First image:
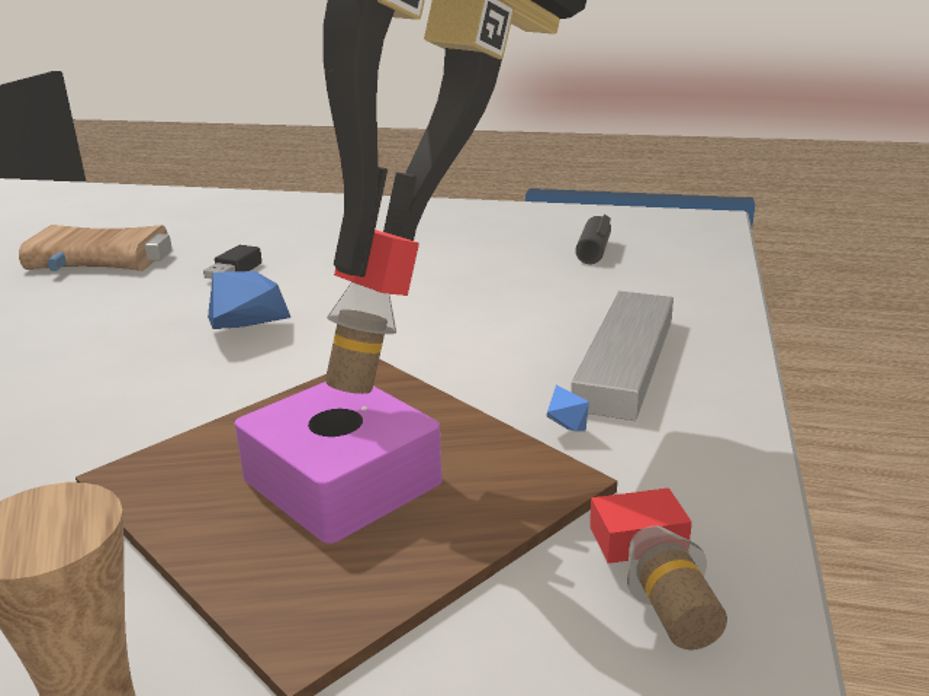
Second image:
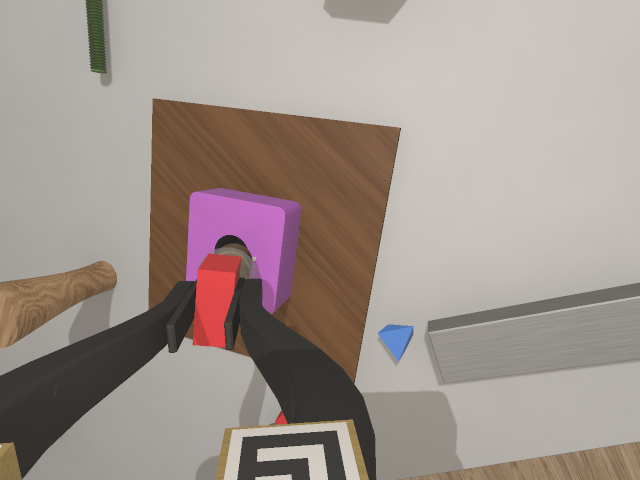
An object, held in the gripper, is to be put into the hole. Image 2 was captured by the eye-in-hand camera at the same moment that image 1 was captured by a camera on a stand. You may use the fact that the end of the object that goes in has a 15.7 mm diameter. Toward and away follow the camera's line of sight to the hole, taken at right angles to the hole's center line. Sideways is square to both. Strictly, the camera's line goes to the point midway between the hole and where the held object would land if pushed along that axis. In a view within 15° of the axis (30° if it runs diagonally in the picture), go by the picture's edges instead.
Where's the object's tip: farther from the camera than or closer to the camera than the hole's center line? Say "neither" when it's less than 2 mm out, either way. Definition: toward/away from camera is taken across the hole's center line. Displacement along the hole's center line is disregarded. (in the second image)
Closer
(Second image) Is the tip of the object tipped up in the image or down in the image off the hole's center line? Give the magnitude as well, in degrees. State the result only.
11° up
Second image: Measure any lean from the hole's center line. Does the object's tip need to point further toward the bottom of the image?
Yes
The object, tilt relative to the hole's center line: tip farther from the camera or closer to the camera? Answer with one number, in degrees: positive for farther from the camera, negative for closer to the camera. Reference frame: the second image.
19
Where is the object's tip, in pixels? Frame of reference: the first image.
(348, 386)
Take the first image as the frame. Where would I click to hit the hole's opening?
(335, 422)
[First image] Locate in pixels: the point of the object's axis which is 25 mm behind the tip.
(364, 313)
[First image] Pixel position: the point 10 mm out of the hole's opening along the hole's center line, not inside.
(332, 395)
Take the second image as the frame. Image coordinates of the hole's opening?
(231, 253)
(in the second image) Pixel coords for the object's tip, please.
(234, 260)
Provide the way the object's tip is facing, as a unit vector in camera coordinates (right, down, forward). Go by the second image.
[-0.09, -0.23, 0.97]
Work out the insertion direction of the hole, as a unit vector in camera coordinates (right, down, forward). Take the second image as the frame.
[0.29, -0.20, 0.94]
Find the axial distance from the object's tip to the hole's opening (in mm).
10.1
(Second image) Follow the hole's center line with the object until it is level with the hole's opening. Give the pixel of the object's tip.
(245, 254)
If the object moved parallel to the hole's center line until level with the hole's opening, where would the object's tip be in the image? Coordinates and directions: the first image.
(350, 413)
